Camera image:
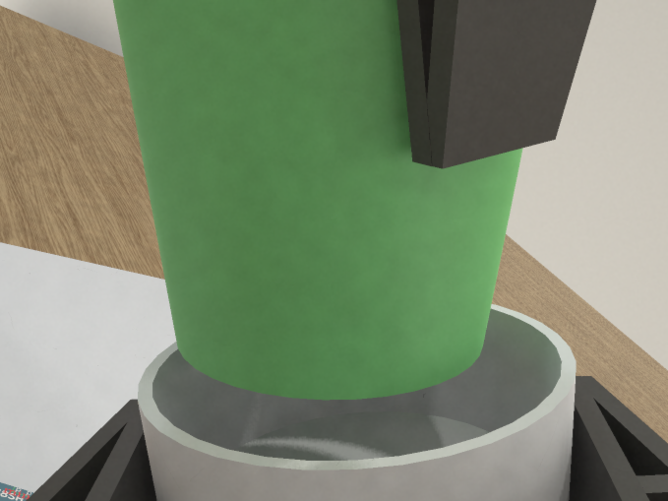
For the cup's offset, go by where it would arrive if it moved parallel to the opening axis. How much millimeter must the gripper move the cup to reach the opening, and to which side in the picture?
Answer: 4 mm to the right

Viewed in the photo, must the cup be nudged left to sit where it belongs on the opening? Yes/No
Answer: No

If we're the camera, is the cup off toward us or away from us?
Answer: away from us

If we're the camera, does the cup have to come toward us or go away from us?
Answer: toward us

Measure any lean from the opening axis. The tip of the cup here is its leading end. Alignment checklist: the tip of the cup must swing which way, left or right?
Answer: right

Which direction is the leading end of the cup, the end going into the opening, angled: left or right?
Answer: left
